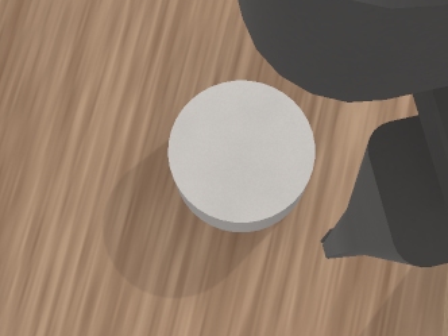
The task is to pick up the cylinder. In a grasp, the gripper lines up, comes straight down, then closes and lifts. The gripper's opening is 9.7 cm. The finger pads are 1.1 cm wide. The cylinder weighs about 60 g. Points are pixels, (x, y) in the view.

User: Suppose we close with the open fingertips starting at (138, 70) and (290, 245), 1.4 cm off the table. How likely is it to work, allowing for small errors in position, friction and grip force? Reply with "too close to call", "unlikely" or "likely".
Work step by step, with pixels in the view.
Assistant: Way in: clear.
The fingers overlap it by 1.2 cm from their tips.
Width at the pads: 5.6 cm
Once gripped, the pads press on it about 10° from head-on.
Weight: about 60 g
Center of mass: (241, 157), 0.9 cm horizontally from the middle of where it's gripped
The pads can hold that.
Answer: likely
